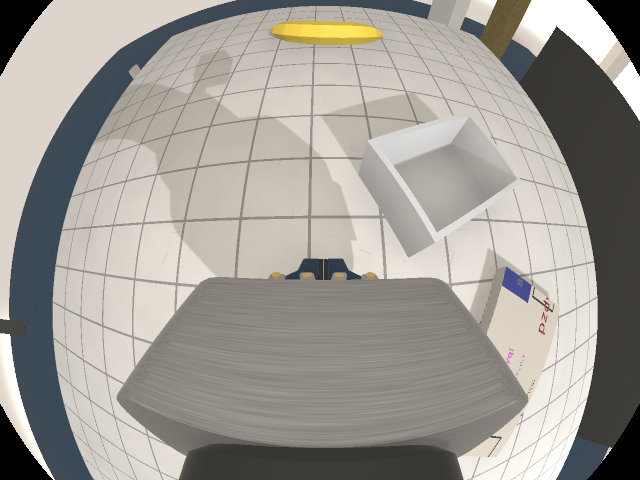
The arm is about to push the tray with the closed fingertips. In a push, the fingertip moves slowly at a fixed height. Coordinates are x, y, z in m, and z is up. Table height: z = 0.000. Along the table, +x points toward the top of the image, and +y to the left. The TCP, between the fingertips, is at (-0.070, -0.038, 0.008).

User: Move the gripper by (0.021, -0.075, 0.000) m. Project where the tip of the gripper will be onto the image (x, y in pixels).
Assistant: (435, 235)

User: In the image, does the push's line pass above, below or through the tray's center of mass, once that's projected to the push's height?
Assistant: Below it

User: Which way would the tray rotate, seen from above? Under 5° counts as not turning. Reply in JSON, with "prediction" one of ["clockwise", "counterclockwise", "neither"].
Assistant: {"prediction": "counterclockwise"}
